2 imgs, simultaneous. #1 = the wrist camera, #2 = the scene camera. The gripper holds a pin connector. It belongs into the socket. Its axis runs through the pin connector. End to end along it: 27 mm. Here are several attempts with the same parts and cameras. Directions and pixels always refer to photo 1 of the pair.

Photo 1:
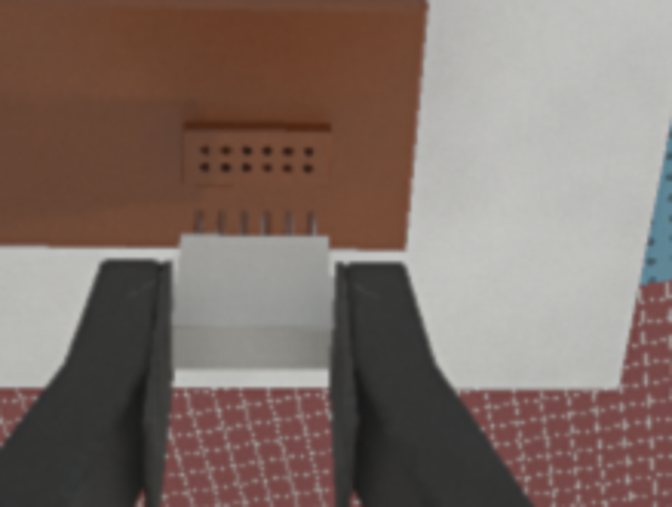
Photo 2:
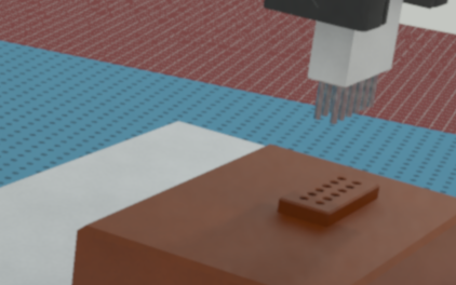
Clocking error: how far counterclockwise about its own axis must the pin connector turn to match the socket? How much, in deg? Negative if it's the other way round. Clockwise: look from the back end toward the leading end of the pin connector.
0

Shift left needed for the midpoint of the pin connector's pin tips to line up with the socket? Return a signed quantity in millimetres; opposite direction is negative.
0.0

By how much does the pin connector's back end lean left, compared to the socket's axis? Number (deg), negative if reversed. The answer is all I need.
0
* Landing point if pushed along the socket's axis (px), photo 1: [256, 160]

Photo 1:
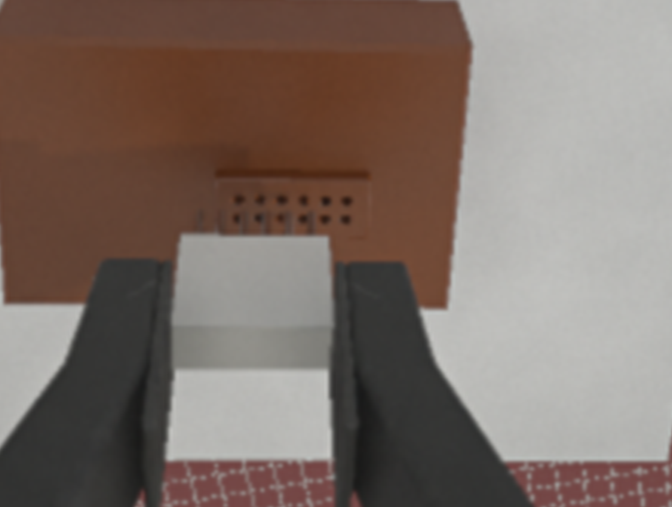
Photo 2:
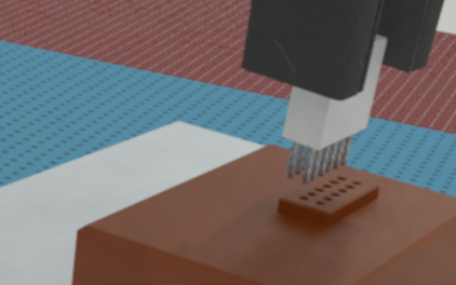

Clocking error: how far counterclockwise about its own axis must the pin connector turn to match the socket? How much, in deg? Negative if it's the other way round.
0

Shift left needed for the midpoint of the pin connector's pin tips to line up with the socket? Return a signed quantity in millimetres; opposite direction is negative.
-6.0

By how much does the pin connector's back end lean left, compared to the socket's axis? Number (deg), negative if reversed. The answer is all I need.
0
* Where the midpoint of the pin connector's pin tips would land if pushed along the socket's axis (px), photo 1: [255, 203]

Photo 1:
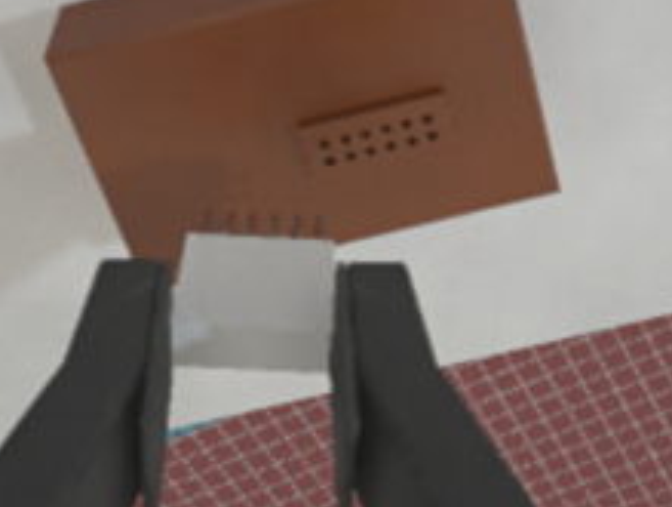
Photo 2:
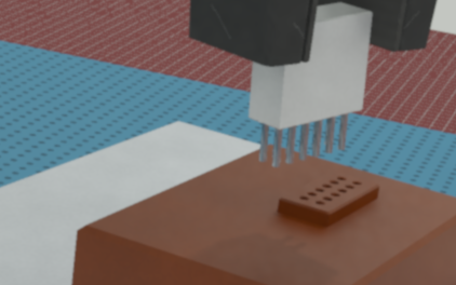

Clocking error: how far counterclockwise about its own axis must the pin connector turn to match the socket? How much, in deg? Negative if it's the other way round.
18

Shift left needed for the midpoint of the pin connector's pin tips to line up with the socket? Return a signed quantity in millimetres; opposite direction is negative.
-19.3

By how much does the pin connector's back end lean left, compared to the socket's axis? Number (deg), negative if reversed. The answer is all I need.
3
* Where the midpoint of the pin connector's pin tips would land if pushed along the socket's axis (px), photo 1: [264, 176]

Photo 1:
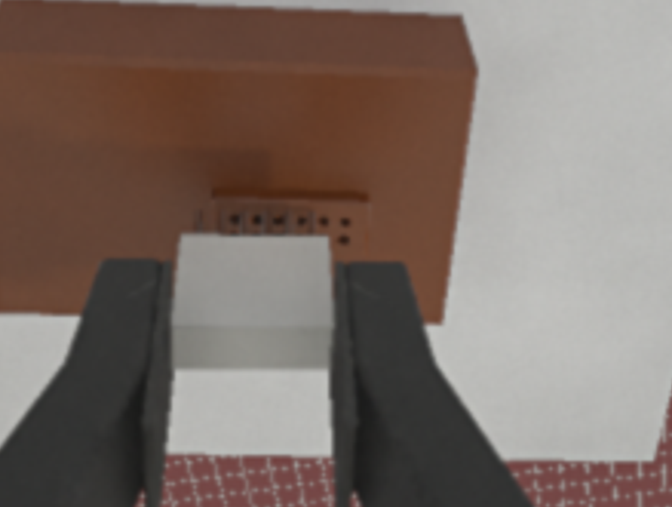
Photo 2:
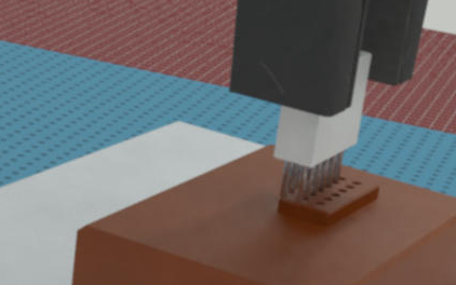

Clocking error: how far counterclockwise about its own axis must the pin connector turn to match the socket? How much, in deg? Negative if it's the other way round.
-1

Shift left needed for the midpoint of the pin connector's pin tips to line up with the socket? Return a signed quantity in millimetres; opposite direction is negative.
-5.4

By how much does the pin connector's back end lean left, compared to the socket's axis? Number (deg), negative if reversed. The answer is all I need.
0
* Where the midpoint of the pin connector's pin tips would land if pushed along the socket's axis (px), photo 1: [255, 218]

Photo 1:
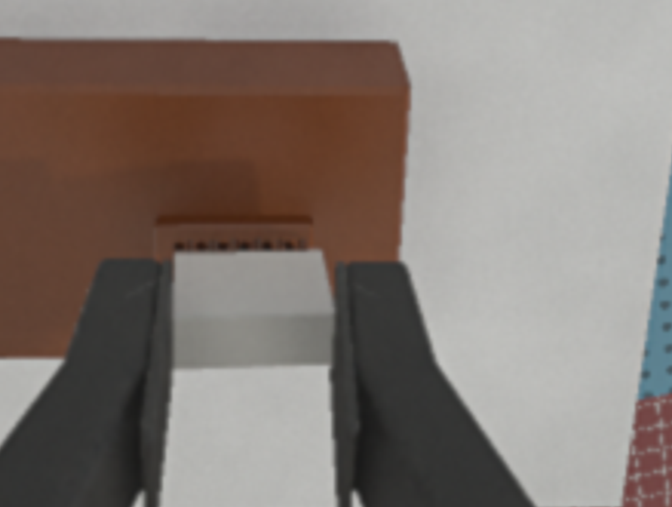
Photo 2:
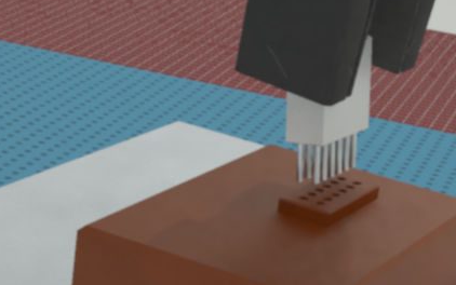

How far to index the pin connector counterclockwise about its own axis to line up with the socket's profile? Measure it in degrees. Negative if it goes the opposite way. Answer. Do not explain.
0

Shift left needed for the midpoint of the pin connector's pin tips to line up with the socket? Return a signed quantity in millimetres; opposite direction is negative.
2.0

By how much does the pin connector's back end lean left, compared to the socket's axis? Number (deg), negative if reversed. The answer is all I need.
-2
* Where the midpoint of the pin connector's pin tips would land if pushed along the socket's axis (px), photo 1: [246, 244]
